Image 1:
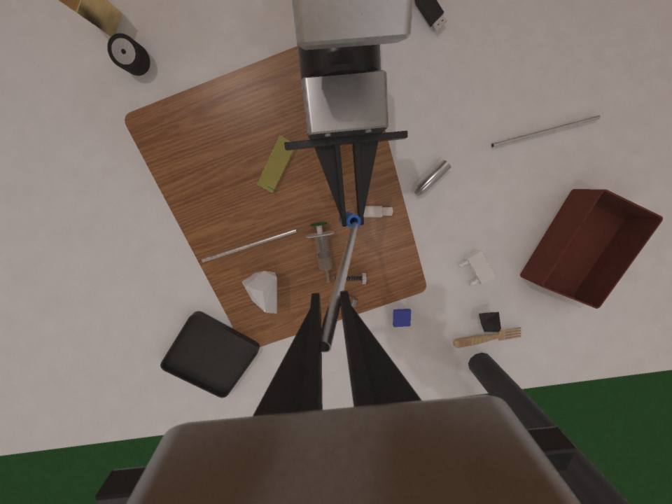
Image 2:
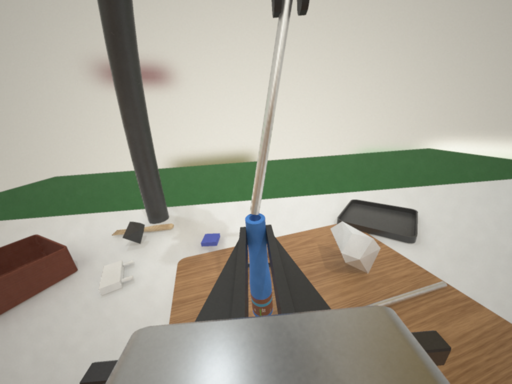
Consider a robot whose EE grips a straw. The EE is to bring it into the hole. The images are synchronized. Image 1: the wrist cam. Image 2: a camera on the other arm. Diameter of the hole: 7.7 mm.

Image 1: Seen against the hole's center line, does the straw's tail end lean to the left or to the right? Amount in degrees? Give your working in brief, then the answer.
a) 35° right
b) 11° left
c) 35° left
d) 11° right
Tip at (354, 225)
50 mm back along its center line: (349, 248)
If it were straight, that would be at (363, 229)
The difference has a component of 13.2 px to the left
At about 1.33 px/mm, that's 13.2 / 1.33 = 9.9 mm
Its tail end leans asin(9.9 / 50) = 11° that way, so its tip points to the right
Answer: b
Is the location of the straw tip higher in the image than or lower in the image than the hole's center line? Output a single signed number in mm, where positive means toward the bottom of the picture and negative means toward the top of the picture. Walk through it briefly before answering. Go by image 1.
Tip at (354, 225), hole at (354, 221)
Gap along the axis ≈ 1.3 mm
Pushed straight in, it lands at (354, 225)
Its miss has a component of 3.7 px toward the bottom of the picture
Scale that way ≈ 1.08 px/mm
Offset = 3.7 / 1.08 = 3.4 mm
Answer: +3.4
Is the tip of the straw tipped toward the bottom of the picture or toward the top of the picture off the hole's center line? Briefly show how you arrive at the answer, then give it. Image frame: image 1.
Tip at (354, 225)
50 mm back along its center line: (349, 248)
If it were straight, that would be at (363, 229)
The difference has a component of 19.2 px toward the bottom of the picture
At about 1.33 px/mm, that's 19.2 / 1.33 = 14.4 mm
Its tail end leans asin(14.4 / 50) = 17° that way, so its tip points toward the top of the picture
Answer: up
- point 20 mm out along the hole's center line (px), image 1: (356, 222)
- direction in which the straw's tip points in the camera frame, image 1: [0.16, -0.45, 0.88]
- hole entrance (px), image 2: (255, 217)
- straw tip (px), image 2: (254, 213)
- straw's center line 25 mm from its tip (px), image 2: (260, 175)
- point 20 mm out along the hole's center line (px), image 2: (252, 189)
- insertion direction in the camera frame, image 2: [0.07, 0.90, 0.44]
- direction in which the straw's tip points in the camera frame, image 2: [-0.15, 0.97, 0.17]
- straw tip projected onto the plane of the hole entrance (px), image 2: (254, 214)
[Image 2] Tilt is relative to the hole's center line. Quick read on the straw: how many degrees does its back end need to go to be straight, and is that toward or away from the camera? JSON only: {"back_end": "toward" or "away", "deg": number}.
{"back_end": "toward", "deg": 16}
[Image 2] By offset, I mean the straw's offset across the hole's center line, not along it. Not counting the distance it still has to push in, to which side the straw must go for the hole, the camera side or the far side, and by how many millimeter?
To the camera side, 3.5 mm.
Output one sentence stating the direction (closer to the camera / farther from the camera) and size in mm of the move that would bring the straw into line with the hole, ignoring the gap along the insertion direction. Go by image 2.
Move it 3.5 mm closer to the camera.
